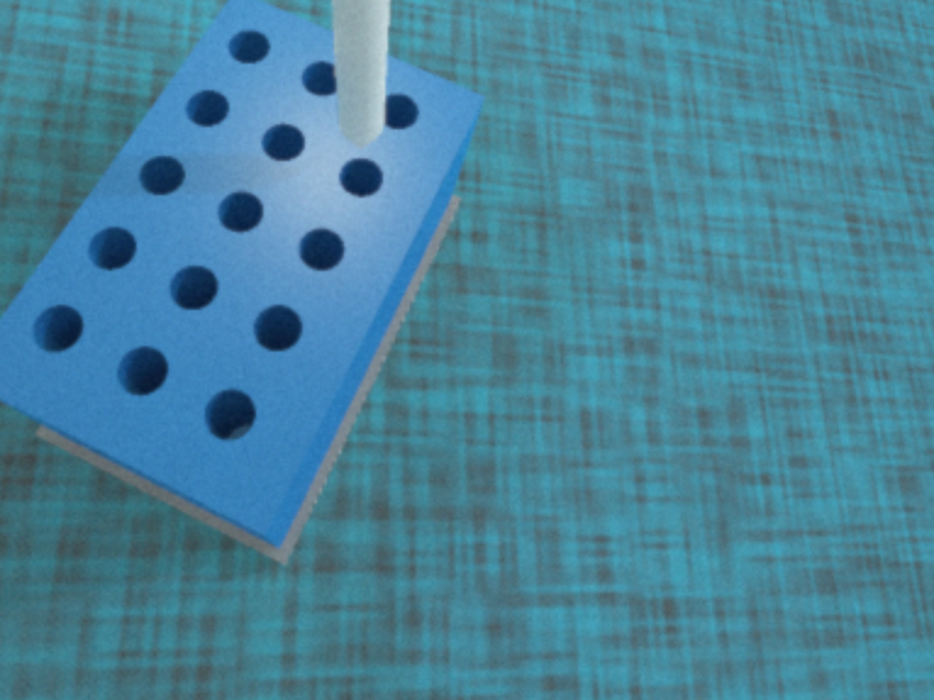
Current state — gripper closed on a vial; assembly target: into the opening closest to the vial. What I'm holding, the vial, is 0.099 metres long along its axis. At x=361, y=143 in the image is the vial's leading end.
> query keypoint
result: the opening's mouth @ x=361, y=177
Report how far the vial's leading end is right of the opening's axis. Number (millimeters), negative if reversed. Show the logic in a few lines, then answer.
Tip at x=361, y=143, opening at x=361, y=177
Gap along the axis ≈ 13.2 mm
Pushed straight in, it lands at x=358, y=169
Its miss has a component of 3.2 px left
Scale that way ≈ 3.84 px/mm
Offset = 3.2 / 3.84 = 0.8 mm
Answer: -0.8
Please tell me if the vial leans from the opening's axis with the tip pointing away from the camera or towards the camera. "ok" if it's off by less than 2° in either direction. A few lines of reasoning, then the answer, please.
If it were straight, the vial would be seen about 31° from end-on
It's seen about 30° from end-on
Its back end leans 31 - 30 = 1° towards the camera, so its tip points away from the camera
Answer: ok
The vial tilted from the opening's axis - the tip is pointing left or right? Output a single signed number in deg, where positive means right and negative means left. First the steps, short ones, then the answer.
Tip at x=361, y=143
30 mm back along its center line: x=360, y=71
If it were straight, that would be at x=367, y=70
The difference has a component of 6.4 px left
At about 4.75 px/mm, that's 6.4 / 4.75 = 1.3 mm
Its back end leans asin(1.3 / 30) = 2° that way, so its tip points right
Answer: 2
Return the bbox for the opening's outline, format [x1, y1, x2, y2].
[339, 157, 383, 197]
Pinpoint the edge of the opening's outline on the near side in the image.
x=359, y=197
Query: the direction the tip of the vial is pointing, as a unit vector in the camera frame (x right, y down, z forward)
[-0.02, 0.39, 0.92]
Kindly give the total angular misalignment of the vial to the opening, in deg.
3
